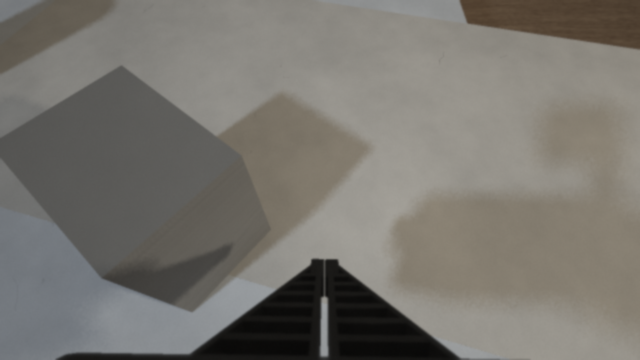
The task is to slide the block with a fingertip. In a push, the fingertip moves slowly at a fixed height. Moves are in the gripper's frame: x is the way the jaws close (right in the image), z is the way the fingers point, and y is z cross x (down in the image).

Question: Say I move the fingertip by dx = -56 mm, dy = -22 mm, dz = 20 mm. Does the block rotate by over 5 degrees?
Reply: No

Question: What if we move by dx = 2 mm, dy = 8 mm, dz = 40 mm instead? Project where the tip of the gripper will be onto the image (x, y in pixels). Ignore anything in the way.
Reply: (329, 244)

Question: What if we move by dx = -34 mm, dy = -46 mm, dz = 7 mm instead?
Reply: (240, 153)

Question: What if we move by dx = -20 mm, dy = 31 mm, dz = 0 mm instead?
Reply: (277, 333)
